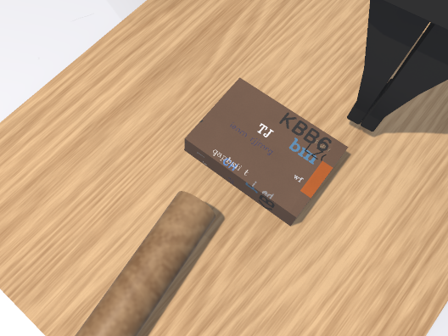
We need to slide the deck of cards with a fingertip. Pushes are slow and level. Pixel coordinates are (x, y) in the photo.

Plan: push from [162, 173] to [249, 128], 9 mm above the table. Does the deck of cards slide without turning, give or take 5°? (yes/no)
no

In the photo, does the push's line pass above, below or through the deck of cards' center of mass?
Above it

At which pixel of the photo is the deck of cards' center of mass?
[264, 148]

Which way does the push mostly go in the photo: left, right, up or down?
right
